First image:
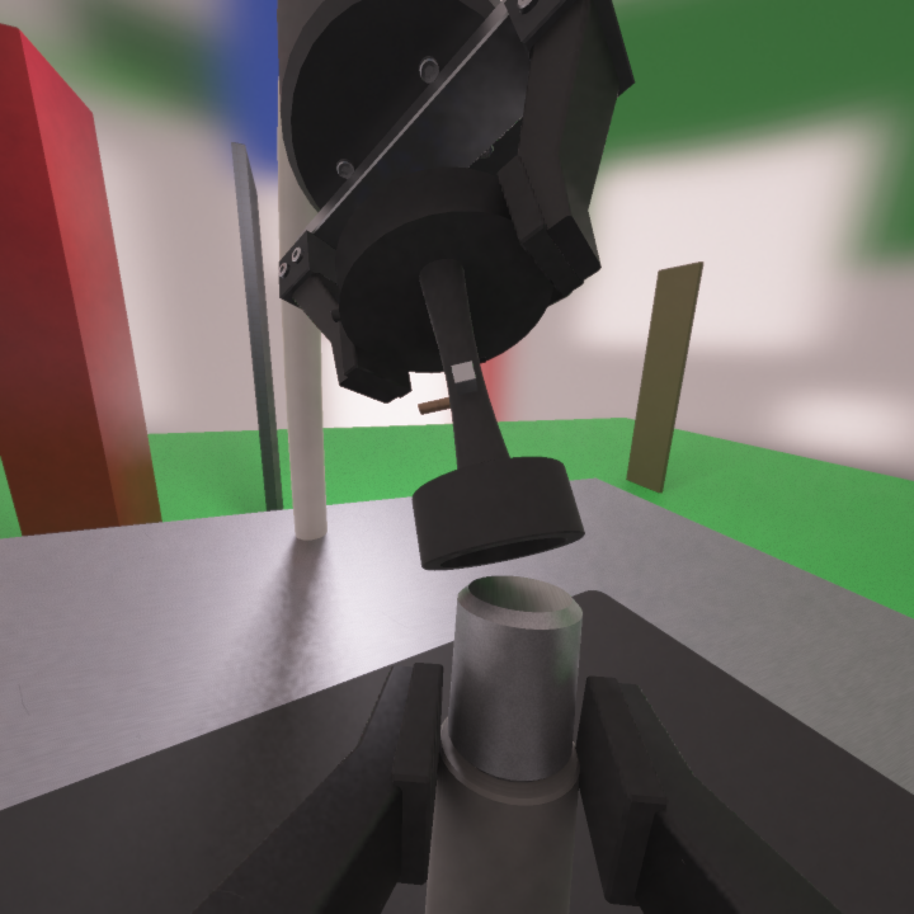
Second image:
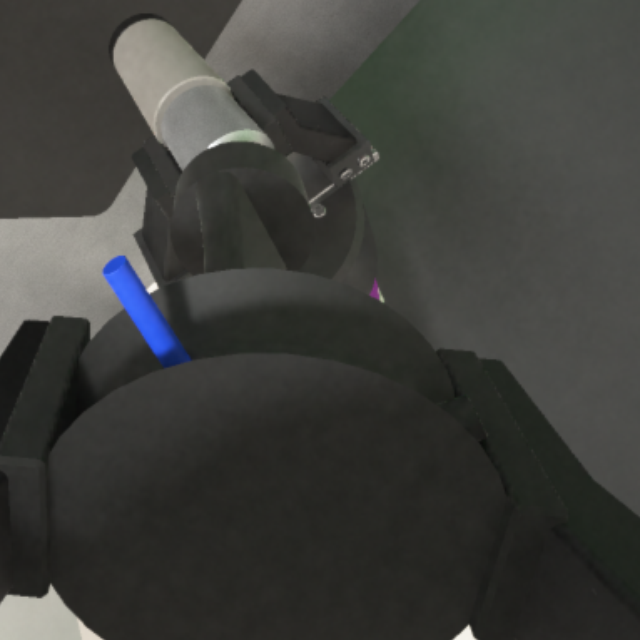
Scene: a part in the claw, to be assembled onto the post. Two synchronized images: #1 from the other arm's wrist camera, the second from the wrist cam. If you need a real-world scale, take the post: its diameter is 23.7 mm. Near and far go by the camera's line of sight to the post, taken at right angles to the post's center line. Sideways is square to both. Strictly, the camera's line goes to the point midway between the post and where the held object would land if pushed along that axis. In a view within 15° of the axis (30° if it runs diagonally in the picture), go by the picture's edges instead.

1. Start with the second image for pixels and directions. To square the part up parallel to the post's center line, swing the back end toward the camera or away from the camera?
away
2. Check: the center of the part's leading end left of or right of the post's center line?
left
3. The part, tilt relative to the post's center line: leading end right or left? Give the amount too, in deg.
15 degrees right
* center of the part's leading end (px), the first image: [503, 553]
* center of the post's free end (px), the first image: [519, 591]
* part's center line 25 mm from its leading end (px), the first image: [477, 437]
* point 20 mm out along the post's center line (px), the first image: [527, 488]
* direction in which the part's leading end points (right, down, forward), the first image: [0.18, 0.92, -0.36]
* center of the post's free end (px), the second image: [238, 173]
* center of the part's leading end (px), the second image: [239, 200]
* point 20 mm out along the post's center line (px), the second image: [278, 226]
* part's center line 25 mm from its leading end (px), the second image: [244, 266]
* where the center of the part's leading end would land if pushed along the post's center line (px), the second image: [227, 182]
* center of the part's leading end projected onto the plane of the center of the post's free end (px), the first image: [500, 590]
